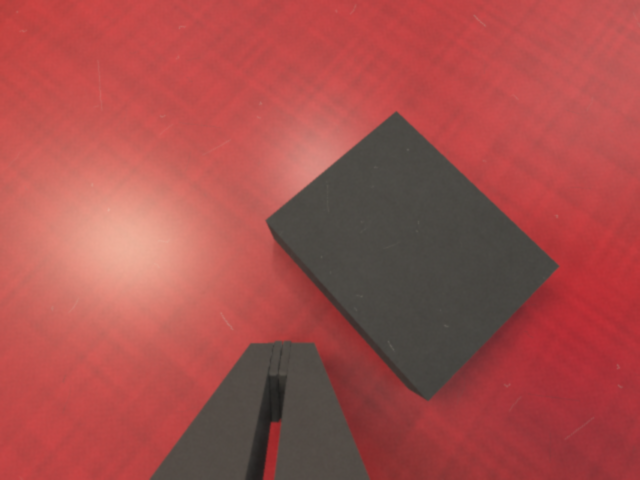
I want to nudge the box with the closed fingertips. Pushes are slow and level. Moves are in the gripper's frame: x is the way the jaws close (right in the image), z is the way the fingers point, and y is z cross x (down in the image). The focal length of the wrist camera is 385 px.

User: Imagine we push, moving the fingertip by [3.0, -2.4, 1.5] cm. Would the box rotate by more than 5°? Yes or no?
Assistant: No

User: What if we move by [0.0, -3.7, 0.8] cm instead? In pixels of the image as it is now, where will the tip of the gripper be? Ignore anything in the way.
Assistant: [282, 238]

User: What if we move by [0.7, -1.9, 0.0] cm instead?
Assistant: [307, 305]

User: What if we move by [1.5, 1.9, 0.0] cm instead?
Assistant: [334, 414]

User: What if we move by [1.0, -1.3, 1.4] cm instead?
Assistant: [316, 301]
